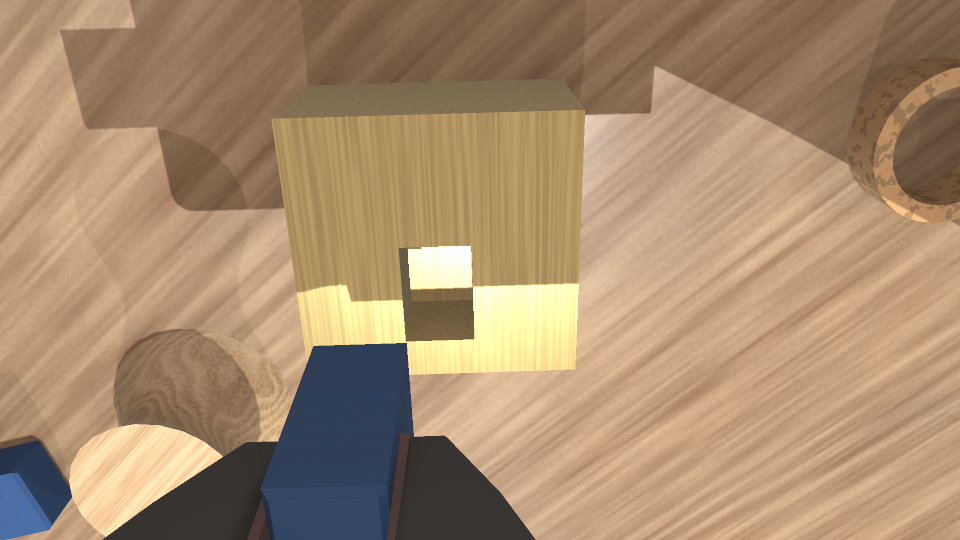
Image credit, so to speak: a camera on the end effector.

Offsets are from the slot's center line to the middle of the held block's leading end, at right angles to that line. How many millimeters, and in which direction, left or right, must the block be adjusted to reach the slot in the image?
8.0 mm, right
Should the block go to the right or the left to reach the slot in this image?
The right
